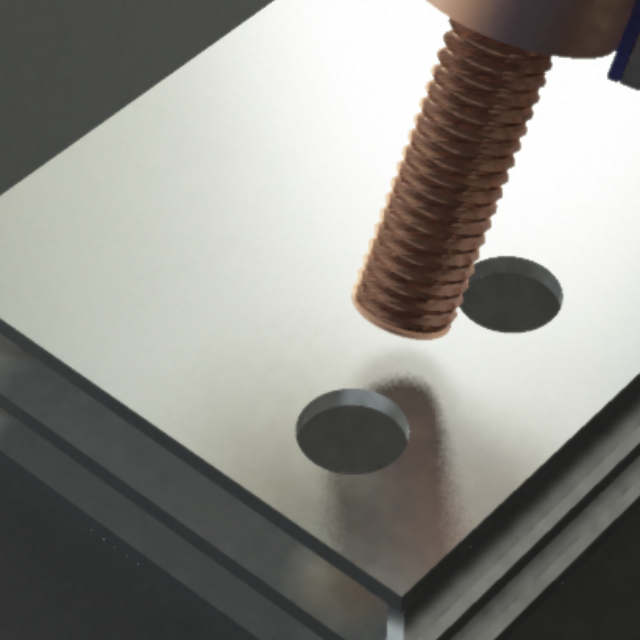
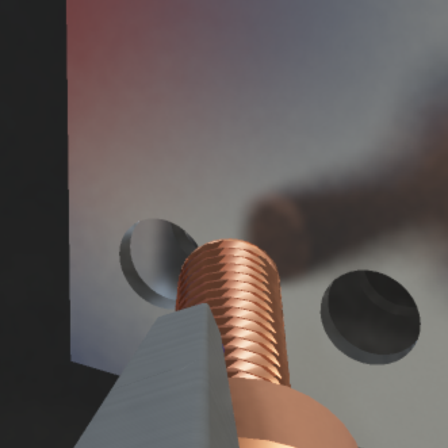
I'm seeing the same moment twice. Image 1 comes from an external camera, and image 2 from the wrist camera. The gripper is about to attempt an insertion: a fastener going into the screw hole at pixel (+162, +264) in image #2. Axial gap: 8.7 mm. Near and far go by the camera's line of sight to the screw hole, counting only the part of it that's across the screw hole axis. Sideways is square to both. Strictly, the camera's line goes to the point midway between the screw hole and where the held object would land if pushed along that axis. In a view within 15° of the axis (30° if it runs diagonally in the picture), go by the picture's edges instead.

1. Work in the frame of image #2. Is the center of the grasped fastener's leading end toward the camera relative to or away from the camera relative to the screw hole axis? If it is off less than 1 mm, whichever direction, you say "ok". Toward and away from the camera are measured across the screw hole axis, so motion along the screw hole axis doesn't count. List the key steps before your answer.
Image #2: tip at [228, 282], screw hole at [162, 264]
Image #1: tip at [400, 313], screw hole at [352, 430]
Let g be the gap along the axis, d the offset away from image #2's camera, and s the offset downward in image #2
s ≈ 9.1 mm
In image #2 it looks -6.4 mm out along the axis: 0.6 g + 0.8 d - 0.04 s = -6.4
In image #1 it looks 17.4 mm out along the axis: 0.65 g - 0.75 d + 0.13 s = 17.4
Solving: g = 8.7 mm, d = -14.1 mm
So: toward
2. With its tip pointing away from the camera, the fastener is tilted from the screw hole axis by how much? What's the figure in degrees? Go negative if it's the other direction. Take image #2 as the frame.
16
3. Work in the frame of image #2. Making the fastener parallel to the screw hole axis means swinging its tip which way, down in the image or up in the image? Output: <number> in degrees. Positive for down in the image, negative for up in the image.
19
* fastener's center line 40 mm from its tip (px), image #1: [490, 70]
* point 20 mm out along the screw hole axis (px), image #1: [354, 336]
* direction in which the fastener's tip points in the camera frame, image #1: [-0.30, 0.83, 0.48]
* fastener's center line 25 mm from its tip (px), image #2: [229, 370]
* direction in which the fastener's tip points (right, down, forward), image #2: [-0.05, -0.47, 0.88]
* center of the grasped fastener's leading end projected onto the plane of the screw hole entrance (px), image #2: [251, 261]
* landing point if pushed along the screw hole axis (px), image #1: [398, 353]
